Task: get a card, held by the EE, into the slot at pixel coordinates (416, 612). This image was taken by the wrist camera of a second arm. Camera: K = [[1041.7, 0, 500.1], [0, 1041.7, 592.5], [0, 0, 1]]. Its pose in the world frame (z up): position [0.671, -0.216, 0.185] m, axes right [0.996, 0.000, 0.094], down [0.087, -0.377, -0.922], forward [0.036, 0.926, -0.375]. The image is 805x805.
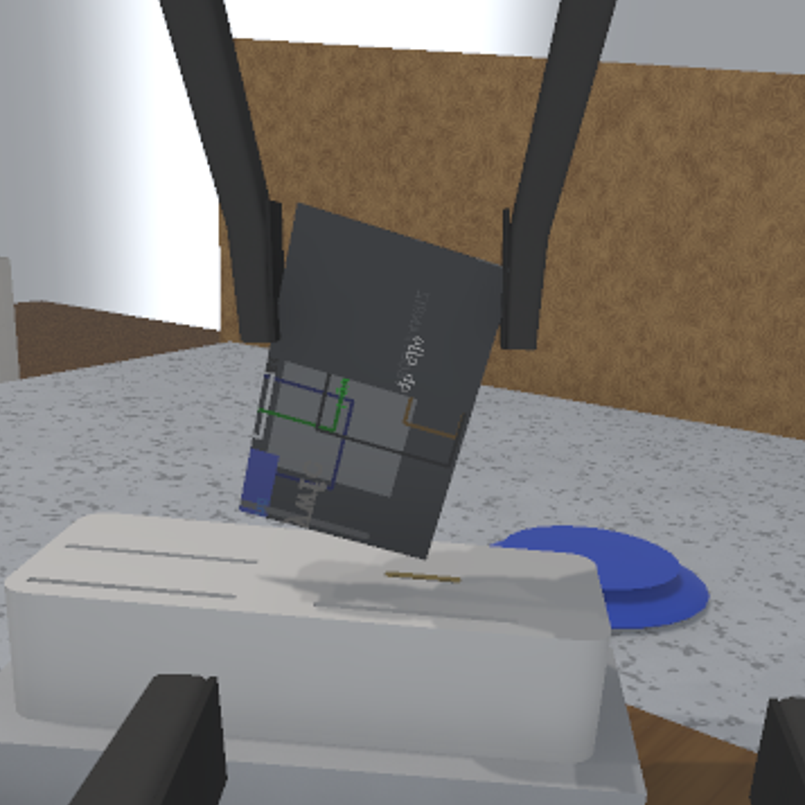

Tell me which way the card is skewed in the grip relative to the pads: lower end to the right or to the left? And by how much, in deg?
Left, 15 degrees
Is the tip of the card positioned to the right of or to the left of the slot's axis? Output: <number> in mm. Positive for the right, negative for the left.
-23.8
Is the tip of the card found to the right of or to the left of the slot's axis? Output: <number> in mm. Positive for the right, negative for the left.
-23.8
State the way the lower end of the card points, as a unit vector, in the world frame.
[-0.20, 0.18, -0.96]
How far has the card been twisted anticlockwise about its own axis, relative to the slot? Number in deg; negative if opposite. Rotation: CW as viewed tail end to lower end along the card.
1
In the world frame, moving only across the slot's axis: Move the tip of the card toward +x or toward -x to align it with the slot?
+x
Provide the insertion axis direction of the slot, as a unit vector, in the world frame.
[0.00, 0.00, -1.00]
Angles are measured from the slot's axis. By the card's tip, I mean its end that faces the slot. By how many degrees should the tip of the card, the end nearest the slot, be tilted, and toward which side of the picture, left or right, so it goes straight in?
11° to the right
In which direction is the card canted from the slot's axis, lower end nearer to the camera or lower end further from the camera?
Further
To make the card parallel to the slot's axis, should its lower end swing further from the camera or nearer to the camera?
Nearer
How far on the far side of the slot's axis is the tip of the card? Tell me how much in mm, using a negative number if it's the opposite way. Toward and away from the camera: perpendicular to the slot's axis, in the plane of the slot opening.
19.0
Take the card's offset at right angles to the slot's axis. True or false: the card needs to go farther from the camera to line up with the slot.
False
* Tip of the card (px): (333, 535)
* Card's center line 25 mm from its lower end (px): (353, 458)
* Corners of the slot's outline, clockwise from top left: (314, 601), (517, 619), (518, 623), (312, 605)
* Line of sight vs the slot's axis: 66 degrees
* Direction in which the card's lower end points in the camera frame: [-0.29, 0.80, 0.52]
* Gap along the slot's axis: 14.2 mm
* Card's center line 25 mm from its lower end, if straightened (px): (336, 449)
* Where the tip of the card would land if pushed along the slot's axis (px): (332, 582)
